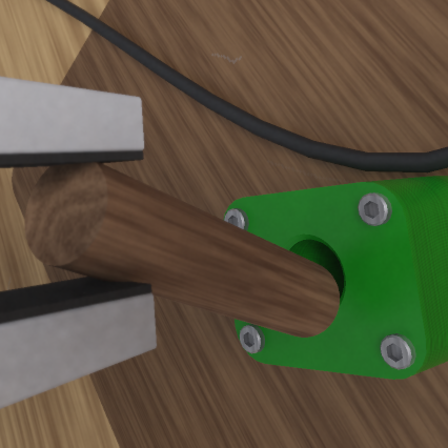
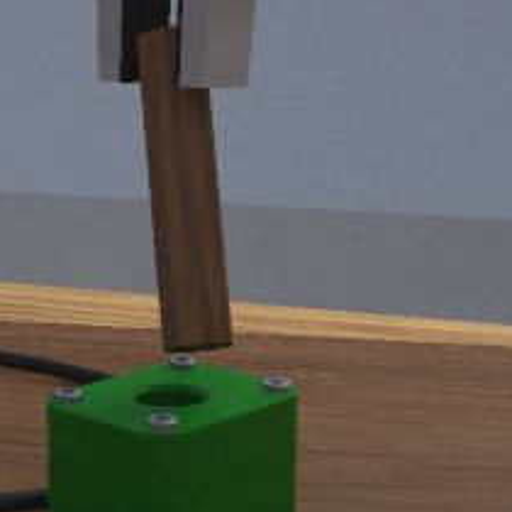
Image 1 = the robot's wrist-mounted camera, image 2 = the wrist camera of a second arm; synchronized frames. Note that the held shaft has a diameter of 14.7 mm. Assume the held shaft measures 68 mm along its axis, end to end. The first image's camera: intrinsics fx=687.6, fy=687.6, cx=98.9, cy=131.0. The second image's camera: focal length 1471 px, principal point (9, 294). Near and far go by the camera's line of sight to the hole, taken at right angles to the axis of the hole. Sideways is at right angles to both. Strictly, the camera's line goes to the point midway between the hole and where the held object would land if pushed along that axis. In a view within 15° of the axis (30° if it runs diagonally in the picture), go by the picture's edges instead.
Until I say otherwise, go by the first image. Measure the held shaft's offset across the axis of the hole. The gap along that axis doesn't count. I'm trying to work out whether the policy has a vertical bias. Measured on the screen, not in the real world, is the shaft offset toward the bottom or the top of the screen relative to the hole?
Bottom
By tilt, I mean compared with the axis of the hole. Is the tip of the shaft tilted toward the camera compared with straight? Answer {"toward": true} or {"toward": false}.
{"toward": false}
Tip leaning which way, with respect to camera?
Away from the camera.
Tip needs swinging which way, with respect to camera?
Toward the camera.
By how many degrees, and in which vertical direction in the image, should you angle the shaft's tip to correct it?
15° up
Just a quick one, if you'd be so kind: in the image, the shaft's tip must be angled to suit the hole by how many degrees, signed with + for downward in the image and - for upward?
-15°
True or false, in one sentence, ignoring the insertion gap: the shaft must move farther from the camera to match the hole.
True, it must move farther from the camera.
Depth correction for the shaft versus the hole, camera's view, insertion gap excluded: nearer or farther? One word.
farther
